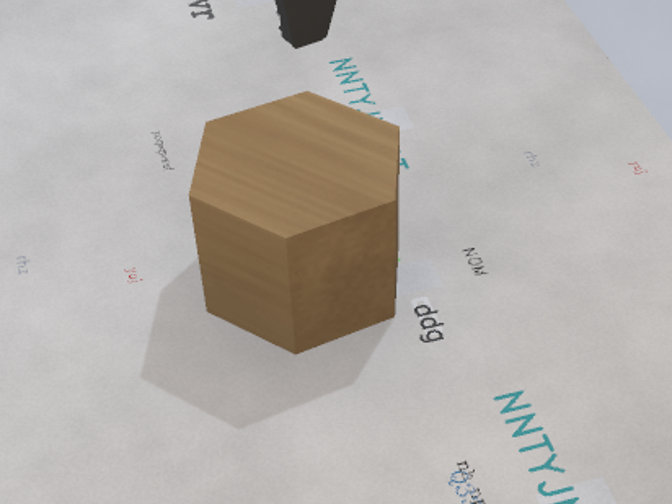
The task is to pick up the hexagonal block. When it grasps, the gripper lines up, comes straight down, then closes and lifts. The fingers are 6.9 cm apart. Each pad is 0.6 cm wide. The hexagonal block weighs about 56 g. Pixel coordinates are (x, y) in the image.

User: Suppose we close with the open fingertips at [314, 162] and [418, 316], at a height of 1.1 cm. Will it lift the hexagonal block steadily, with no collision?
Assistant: Yes
